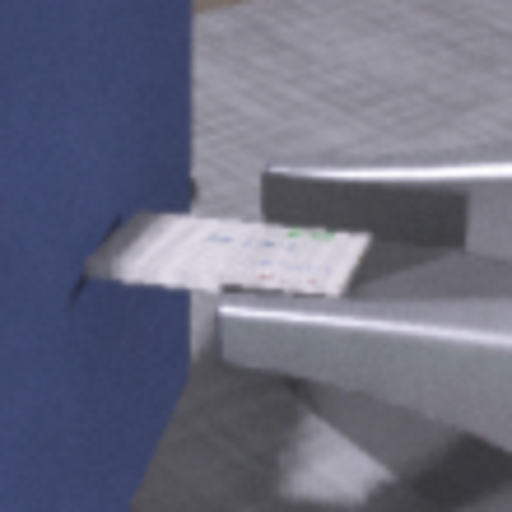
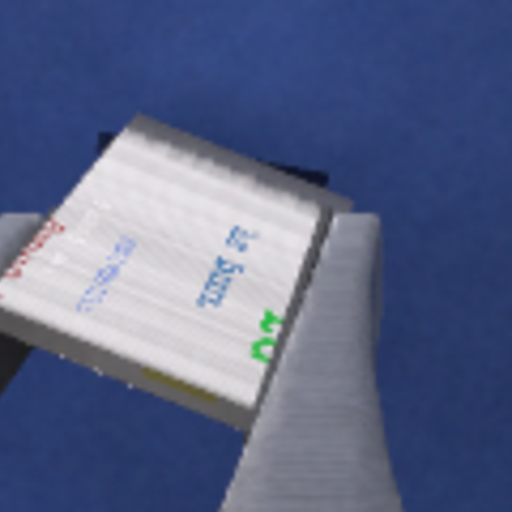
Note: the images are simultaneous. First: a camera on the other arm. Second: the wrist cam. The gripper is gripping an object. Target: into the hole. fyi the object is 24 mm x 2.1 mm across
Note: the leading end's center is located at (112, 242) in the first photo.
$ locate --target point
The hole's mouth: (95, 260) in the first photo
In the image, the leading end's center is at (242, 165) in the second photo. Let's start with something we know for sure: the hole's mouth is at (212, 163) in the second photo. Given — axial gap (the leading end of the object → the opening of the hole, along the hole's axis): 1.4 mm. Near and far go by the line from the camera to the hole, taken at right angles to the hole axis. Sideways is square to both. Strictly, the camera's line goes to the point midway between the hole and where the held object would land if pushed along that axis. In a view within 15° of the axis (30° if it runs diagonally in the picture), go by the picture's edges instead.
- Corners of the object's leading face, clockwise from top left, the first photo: (84, 259), (137, 211), (137, 226), (84, 276)
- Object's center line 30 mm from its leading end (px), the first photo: (340, 266)
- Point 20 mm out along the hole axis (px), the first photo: (247, 280)
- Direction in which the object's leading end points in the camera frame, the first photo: [-0.98, -0.13, 0.17]
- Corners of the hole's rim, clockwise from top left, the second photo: (99, 131), (329, 173), (325, 195), (95, 153)
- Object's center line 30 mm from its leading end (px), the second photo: (141, 354)
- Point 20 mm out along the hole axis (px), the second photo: (148, 280)
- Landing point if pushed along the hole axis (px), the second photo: (245, 159)
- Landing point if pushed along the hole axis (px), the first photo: (102, 241)

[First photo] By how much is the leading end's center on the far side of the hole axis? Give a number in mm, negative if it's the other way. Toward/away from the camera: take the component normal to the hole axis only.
2.4

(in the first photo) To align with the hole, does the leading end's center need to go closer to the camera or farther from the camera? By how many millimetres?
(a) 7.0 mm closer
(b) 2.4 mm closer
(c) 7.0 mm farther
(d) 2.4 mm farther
b

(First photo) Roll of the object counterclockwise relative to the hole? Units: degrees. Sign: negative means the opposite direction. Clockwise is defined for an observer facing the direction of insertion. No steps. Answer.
-11.5

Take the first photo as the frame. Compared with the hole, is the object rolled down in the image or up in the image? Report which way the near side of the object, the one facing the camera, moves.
Up

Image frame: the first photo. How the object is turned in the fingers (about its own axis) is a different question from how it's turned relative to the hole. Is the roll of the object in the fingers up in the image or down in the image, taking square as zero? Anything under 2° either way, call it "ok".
Up

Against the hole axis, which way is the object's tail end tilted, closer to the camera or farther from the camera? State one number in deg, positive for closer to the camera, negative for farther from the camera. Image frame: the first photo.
1.4

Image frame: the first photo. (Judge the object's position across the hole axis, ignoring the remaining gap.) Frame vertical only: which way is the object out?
Toward the top

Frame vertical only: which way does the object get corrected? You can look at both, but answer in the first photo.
Toward the bottom
